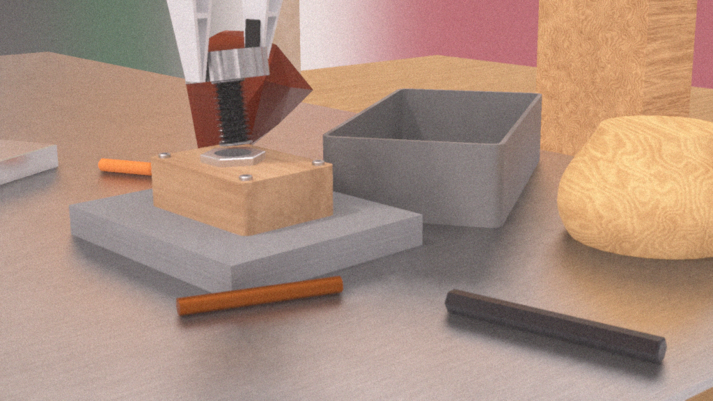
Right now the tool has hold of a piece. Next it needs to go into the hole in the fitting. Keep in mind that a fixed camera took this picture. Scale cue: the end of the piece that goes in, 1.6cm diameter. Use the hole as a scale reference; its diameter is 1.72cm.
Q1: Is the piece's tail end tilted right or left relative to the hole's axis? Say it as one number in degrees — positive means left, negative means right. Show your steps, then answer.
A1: Tip at [236, 144]
30 mm back along its center line: [227, 78]
If it were straight, that would be at [233, 79]
The difference has a component of 5.7 px left
At about 2.23 px/mm, that's 5.7 / 2.23 = 2.6 mm
Its tail end leans asin(2.6 / 30) = 5° that way, so its tip points right
So: 5

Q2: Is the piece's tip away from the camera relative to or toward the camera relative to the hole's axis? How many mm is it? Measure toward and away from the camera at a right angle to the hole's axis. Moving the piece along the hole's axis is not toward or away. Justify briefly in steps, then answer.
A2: Tip at [236, 144], hole at [233, 152]
Gap along the axis ≈ 2.9 mm
Pushed straight in, it lands at [236, 150]
Its miss has a component of 1.8 px away from the camera
Scale that way ≈ 0.45 px/mm
Offset = 1.8 / 0.45 = 4.0 mm
So: 4.0 mm away

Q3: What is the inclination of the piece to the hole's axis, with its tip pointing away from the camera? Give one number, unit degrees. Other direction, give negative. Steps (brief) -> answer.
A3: If it were straight, the piece would be seen about 79° from end-on
It's seen about 86° from end-on
Its tail end leans 86 - 79 = 7° away from the camera, so its tip points toward the camera
So: -7
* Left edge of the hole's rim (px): [214, 153]
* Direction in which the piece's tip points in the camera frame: [0.11, 0.99, 0.13]
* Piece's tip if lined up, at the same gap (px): [232, 146]
